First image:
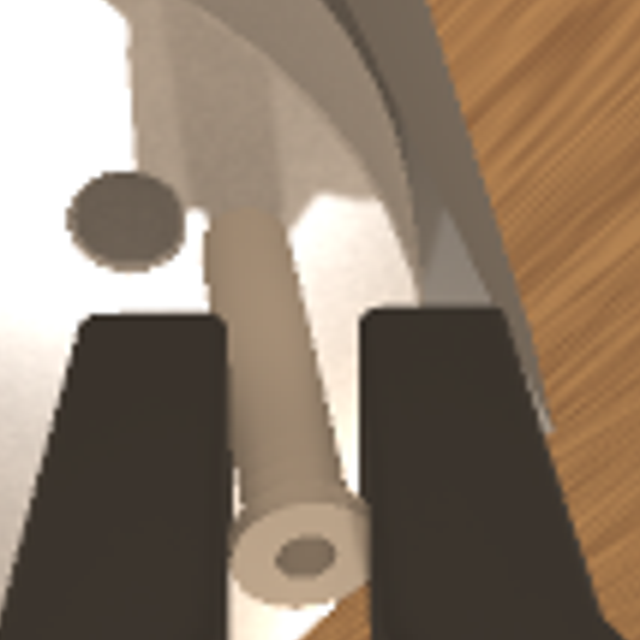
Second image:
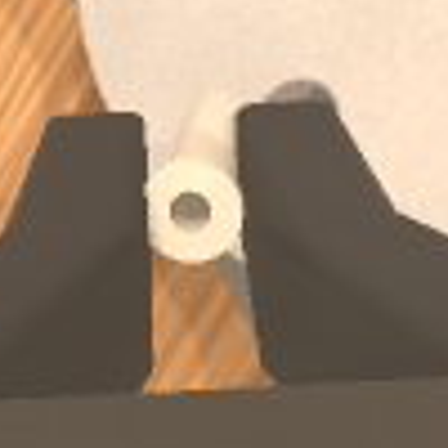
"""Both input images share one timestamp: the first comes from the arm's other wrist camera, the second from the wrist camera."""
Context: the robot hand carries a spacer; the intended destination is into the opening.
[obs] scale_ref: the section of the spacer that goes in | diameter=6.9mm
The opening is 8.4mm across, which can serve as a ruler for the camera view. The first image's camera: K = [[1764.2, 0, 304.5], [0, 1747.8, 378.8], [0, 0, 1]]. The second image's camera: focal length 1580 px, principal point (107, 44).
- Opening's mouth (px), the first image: (127, 222)
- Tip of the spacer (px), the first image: (244, 245)
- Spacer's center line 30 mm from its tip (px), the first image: (298, 519)
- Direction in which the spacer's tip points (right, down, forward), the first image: [-0.14, -0.64, 0.76]
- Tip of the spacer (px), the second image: (220, 122)
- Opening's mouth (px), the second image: (300, 118)
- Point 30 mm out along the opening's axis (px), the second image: (329, 216)
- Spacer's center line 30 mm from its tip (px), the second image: (194, 200)
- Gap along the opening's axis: 2.4 mm
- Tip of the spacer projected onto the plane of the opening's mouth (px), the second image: (219, 116)
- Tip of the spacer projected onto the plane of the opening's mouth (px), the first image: (244, 229)
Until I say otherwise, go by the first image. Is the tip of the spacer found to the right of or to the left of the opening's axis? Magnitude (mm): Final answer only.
Right, 9.0 mm
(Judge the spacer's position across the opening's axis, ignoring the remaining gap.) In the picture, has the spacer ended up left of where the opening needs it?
No
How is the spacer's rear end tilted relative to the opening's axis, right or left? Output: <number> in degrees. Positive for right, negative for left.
7
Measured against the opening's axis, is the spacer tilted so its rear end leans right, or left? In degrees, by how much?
Right, 7 degrees
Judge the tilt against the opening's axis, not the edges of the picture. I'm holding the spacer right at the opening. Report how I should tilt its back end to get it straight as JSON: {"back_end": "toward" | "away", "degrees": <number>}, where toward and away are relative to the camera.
{"back_end": "toward", "degrees": 3}
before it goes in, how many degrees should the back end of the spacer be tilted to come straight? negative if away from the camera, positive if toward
+3°
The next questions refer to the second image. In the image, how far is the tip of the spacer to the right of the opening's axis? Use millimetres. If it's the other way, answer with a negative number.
-8.7
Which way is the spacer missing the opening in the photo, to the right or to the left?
It's missing it to the left.
